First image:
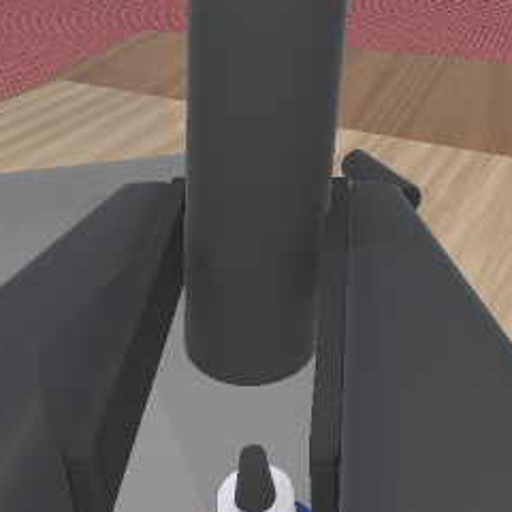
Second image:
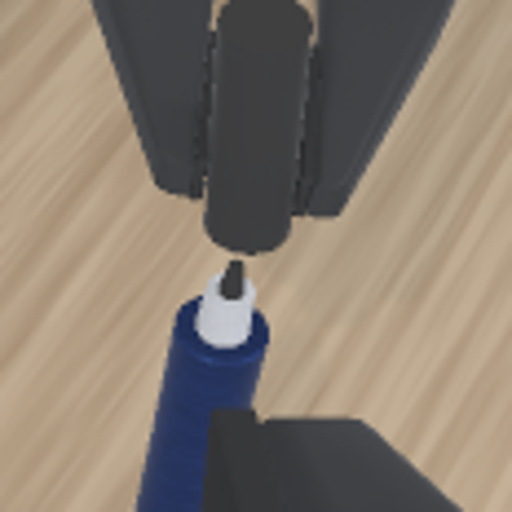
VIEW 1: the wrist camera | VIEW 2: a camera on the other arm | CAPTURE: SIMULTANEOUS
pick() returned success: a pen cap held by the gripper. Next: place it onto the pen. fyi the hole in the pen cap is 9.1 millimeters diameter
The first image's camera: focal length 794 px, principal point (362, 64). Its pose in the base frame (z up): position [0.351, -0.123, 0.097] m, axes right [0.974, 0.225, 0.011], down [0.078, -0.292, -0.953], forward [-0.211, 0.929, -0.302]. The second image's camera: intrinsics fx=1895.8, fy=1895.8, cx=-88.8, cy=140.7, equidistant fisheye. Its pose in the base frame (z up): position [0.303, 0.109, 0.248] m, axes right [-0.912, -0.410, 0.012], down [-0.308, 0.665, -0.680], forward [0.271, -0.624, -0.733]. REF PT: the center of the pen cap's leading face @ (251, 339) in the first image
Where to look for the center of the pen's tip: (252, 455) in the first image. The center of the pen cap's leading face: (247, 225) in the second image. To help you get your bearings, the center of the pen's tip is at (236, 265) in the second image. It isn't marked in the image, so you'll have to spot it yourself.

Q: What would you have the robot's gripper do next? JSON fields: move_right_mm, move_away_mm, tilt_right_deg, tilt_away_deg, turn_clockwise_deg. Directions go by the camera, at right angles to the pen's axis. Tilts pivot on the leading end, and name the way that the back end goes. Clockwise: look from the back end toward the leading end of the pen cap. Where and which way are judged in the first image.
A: {"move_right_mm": -0.6, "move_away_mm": -2.9, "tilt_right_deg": -5, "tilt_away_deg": 1, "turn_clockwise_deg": 0}
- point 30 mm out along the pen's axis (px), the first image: (233, 176)
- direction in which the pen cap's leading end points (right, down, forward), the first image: [-0.09, 0.92, 0.37]
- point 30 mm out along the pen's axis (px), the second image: (271, 110)
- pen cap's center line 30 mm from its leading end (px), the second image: (262, 58)
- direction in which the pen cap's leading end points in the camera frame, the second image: [0.05, 0.74, 0.67]
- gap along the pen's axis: 11.1 mm
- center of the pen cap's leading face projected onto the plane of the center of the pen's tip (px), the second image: (234, 279)
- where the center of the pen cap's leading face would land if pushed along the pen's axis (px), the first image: (257, 430)
